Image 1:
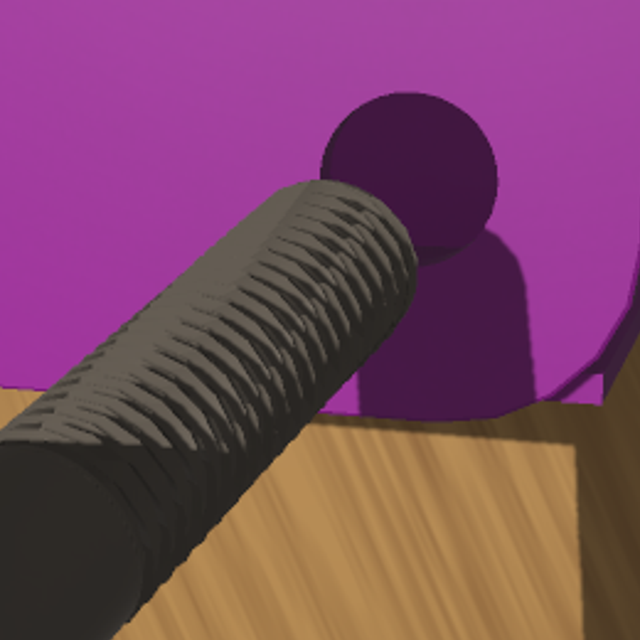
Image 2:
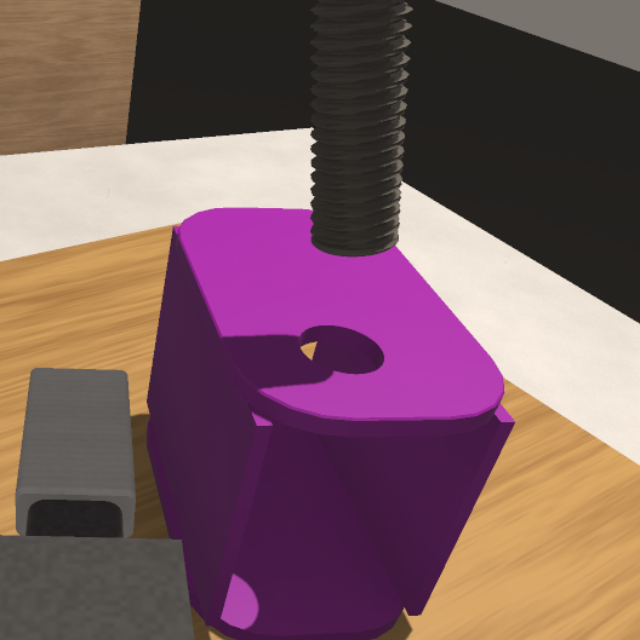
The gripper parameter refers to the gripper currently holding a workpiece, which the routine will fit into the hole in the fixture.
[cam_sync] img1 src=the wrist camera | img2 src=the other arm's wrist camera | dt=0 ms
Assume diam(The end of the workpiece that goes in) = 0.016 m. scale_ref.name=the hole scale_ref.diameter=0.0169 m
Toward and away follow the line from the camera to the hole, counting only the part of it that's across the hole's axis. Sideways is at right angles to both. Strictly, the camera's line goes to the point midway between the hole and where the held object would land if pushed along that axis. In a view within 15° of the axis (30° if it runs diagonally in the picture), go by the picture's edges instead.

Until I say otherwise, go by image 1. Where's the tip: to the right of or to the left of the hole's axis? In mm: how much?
1.2 mm left
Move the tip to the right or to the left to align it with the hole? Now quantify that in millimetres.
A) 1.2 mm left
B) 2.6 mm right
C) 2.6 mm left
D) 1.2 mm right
D
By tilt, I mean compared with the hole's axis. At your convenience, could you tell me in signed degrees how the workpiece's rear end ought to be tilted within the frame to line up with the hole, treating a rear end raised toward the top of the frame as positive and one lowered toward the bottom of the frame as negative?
+11.1°
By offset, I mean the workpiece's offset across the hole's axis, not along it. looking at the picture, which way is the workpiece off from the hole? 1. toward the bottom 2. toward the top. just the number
1
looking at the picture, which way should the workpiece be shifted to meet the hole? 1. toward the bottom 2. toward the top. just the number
2
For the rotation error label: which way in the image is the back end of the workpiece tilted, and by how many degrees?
Left, 7.4°
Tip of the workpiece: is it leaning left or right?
Right.
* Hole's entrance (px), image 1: (407, 180)
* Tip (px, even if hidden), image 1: (333, 261)
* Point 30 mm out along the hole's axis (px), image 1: (330, 239)
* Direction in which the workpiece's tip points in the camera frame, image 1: [0.53, -0.41, 0.74]
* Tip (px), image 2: (353, 241)
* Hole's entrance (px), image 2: (341, 348)
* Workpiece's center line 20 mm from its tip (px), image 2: (357, 133)
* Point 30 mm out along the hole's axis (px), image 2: (383, 212)
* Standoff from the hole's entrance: 23.4 mm
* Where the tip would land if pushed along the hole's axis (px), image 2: (323, 344)
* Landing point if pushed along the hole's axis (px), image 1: (392, 214)
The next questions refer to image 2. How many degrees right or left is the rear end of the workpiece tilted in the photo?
13.3° left.
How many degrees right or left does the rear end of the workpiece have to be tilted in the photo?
13.3° right.
